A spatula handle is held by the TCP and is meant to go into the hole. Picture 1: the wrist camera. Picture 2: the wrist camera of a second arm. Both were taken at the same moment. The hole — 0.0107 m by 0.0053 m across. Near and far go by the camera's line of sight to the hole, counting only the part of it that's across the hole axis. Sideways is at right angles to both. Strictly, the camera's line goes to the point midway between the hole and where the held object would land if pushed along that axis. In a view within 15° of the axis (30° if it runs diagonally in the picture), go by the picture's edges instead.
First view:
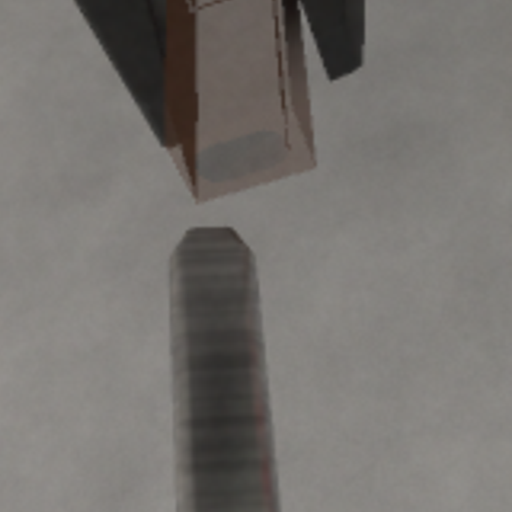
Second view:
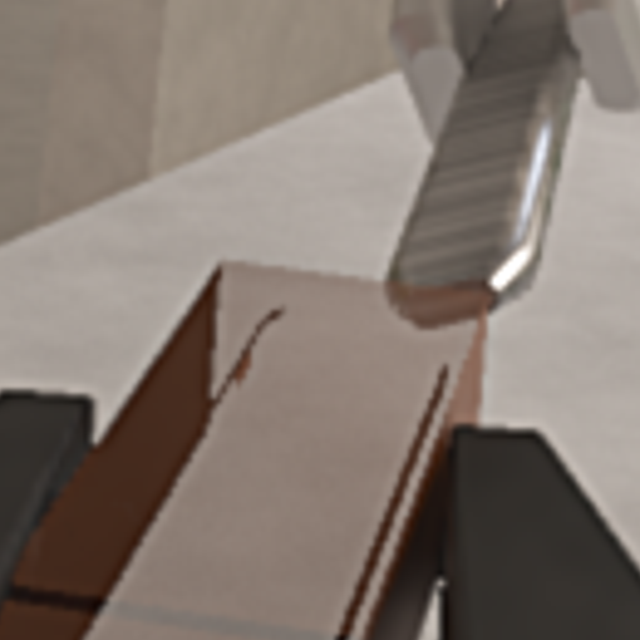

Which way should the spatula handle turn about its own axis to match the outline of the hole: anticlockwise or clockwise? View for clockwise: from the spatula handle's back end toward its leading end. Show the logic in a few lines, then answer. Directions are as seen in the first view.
Across its leading end, its midline runs from (184, 236) to (236, 234)
Matched to the hole, that would run from (186, 243) to (234, 227)
So it's rolled about 20° clockwise
So: Anticlockwise
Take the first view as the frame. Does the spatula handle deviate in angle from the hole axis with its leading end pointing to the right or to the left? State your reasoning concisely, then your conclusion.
Leading end at (210, 235)
30 mm back along its center line: (225, 466)
If it were straight, that would be at (215, 471)
The difference has a component of 10.2 px to the right
At about 11.07 px/mm, that's 10.2 / 11.07 = 0.9 mm
Its back end leans asin(0.9 / 30) = 2° that way, so its leading end points to the left
So: Left
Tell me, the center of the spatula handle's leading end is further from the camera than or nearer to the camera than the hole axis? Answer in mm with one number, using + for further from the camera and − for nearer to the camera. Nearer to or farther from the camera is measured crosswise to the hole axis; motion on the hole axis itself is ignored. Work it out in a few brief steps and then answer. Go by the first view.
The first view: leading end at (210, 235), hole at (241, 156)
The second view: leading end at (452, 303), hole at (348, 361)
Let g be the gap along the axis, d the offset away from the first view's camera, and s the offset to the right in the first view
s ≈ -3.7 mm
In the first view it looks 7.9 mm out along the axis: 0.65 g + 0.76 d + 0.02 s = 7.9
In the second view it looks 5.4 mm out along the axis: 0.41 g - 0.69 d - 0.6 s = 5.4
Solving: g = 10.4 mm, d = 1.6 mm
So: 1.6
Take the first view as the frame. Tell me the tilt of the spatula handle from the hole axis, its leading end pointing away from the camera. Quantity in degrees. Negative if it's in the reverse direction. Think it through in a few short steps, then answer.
If it were straight, the spatula handle would be seen about 44° from end-on
It's seen about 43° from end-on
Its back end leans 44 - 43 = 1° nearer to the camera, so its leading end points further from the camera
So: 1
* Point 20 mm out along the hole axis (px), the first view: (248, 291)
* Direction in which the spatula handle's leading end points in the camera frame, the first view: [-0.07, -0.81, 0.59]
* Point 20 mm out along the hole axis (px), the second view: (411, 232)
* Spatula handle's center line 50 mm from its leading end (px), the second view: (528, 51)
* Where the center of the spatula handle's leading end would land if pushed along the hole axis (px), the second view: (422, 376)
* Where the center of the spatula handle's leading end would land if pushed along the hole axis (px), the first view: (208, 169)
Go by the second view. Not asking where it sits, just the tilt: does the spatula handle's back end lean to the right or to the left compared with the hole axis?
Left
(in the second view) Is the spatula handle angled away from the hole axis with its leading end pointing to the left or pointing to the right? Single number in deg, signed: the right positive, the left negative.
2
